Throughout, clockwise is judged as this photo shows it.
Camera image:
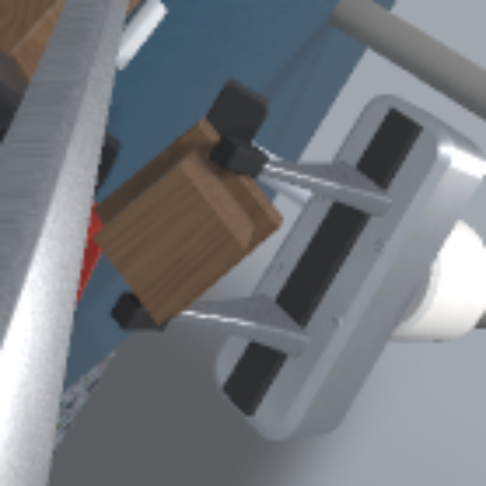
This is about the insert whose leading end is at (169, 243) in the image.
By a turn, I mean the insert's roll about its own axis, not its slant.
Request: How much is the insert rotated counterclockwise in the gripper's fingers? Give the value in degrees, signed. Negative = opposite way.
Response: -19
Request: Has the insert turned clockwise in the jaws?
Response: yes
